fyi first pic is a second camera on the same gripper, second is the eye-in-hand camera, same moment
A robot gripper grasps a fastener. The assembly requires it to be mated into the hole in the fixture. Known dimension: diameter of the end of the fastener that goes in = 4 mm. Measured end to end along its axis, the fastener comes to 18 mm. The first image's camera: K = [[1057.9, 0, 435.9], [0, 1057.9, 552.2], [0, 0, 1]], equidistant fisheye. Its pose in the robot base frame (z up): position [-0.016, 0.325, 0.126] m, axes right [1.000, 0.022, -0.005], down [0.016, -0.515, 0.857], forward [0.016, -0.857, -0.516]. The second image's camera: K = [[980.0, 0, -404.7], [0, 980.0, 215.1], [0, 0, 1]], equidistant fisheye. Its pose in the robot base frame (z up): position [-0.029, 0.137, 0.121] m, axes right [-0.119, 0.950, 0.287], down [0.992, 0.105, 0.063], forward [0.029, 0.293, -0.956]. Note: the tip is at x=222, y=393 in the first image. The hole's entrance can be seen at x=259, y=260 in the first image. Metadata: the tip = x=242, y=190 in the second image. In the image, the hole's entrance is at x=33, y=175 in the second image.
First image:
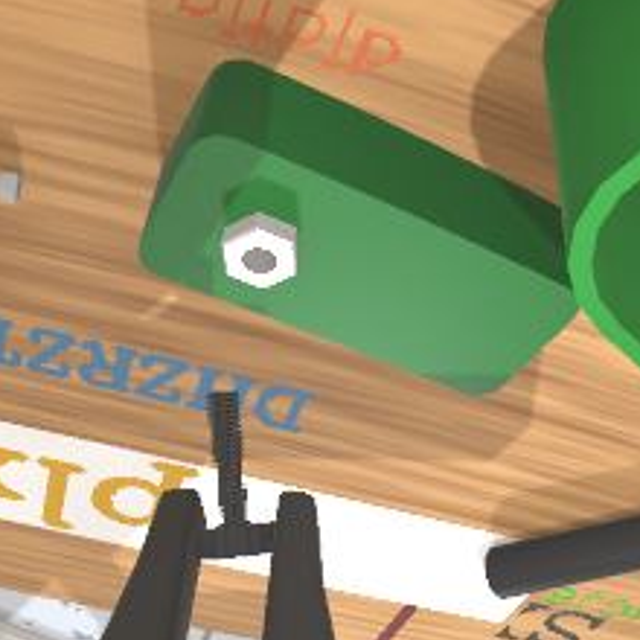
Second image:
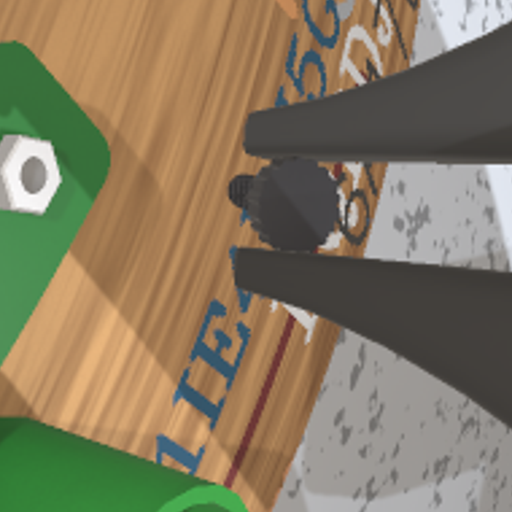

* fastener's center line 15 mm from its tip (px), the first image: x=235, y=526
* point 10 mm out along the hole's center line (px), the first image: x=250, y=313
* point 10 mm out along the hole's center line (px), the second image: x=85, y=177
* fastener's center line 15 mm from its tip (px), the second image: x=288, y=203
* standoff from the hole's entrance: 29.5 mm
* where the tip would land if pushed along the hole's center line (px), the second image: x=72, y=181
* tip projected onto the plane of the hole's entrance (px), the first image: x=252, y=219
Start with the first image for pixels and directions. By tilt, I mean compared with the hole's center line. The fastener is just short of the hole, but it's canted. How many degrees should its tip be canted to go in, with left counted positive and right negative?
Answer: -14°
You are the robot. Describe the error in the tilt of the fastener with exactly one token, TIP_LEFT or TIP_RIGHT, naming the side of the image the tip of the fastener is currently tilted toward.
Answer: TIP_LEFT
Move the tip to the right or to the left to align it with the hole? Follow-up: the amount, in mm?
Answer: right, 1.9 mm
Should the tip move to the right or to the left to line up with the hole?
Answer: right
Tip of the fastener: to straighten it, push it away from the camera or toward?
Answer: Away
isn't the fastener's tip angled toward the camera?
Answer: yes
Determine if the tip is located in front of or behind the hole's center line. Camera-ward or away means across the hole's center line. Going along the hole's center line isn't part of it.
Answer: in front
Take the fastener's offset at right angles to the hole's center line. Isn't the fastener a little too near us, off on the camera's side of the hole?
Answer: Yes
